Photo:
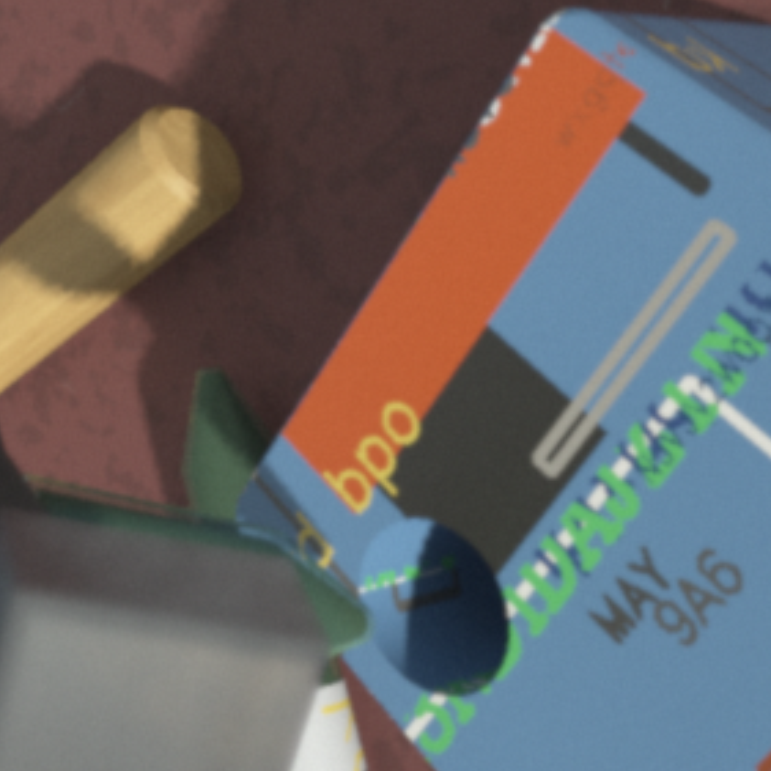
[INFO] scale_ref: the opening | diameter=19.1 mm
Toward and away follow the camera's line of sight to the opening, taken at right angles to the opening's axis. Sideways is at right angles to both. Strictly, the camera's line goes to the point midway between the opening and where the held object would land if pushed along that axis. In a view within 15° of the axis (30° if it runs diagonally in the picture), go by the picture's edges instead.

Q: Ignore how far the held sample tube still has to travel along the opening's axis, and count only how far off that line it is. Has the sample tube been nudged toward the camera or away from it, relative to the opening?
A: Away from it
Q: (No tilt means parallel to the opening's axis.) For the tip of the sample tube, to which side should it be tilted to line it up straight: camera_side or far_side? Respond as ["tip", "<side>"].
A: ["tip", "far_side"]
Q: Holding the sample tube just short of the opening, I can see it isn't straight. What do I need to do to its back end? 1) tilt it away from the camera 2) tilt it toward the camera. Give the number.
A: 2
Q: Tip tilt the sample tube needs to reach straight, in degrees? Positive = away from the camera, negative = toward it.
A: +3°
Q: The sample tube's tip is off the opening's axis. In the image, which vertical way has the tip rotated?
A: Down
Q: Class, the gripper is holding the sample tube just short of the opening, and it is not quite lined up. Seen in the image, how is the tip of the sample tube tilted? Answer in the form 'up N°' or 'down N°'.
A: down 19°
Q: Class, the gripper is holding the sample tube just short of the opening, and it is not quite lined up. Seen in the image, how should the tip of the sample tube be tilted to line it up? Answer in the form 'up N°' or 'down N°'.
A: up 19°
